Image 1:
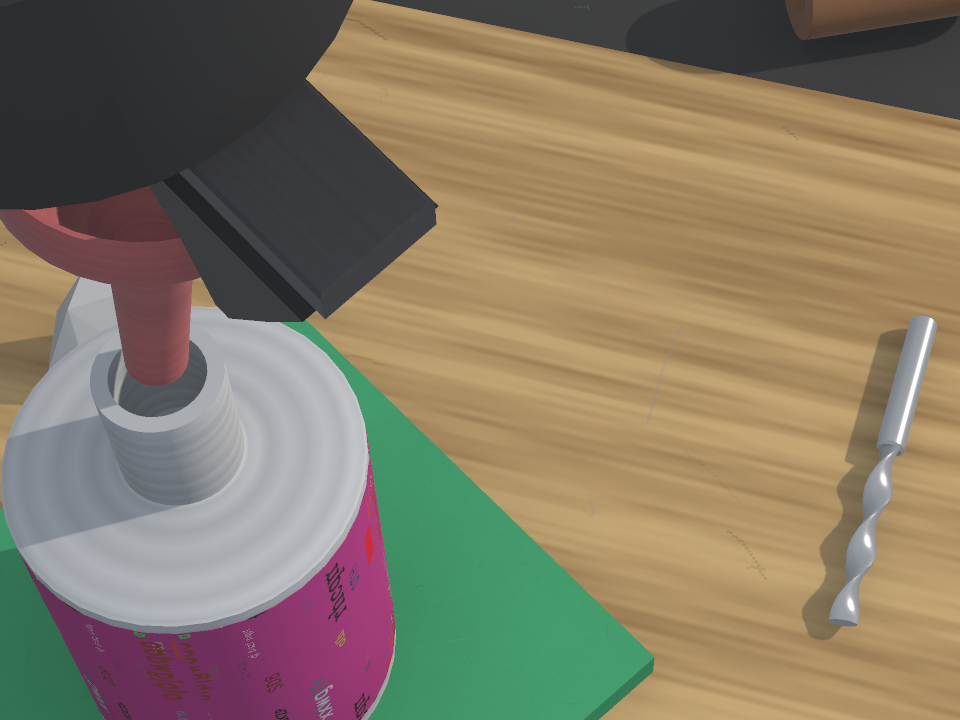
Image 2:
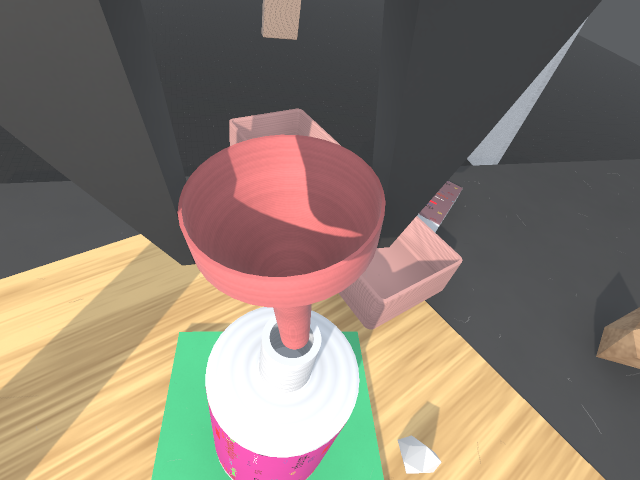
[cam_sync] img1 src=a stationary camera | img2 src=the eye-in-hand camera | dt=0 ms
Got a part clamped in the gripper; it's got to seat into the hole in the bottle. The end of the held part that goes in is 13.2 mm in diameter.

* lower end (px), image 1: (156, 358)
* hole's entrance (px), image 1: (157, 374)
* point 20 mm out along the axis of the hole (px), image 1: (136, 307)
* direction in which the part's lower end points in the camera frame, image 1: [-0.12, 0.47, 0.87]
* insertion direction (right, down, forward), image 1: [0.03, 0.54, 0.84]
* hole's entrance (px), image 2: (291, 337)
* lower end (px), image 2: (295, 335)
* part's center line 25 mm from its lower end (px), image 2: (292, 301)
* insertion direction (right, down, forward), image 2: [-0.16, 0.68, 0.71]
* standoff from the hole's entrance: 3.0 mm
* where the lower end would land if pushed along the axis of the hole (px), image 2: (294, 339)
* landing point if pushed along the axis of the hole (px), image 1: (159, 367)
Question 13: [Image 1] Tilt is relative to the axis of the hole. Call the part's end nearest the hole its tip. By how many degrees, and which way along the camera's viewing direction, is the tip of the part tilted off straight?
7° away from the camera
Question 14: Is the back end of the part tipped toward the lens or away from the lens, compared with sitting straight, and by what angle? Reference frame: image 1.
Toward the lens, 7°
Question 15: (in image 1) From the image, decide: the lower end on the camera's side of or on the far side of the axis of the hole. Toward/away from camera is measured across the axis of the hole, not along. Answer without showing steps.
far side
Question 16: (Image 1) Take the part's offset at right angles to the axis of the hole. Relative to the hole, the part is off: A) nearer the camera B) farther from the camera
B
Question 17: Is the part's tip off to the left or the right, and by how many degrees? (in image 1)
The left, 7°
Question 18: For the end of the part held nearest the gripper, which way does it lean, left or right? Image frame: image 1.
right
